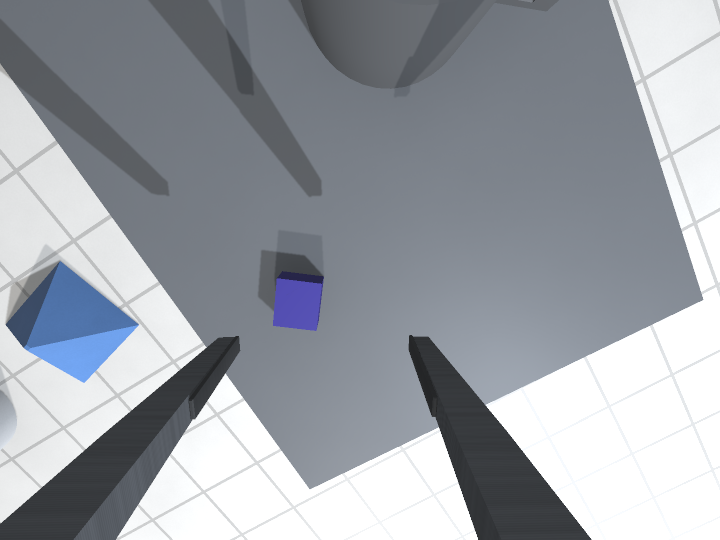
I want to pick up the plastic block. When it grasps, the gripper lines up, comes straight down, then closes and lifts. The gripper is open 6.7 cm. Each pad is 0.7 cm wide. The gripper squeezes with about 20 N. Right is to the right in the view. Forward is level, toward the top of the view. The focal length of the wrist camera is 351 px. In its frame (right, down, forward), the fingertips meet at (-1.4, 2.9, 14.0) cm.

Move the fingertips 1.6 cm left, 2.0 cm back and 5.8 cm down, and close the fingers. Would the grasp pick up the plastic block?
No.

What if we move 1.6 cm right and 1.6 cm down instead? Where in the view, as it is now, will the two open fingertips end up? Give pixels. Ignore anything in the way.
(288, 325) and (438, 325)

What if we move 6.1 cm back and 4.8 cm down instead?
(274, 404) and (391, 403)

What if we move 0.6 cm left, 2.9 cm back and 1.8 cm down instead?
(243, 384) and (387, 383)

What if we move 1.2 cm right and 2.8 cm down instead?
(283, 316) and (424, 316)
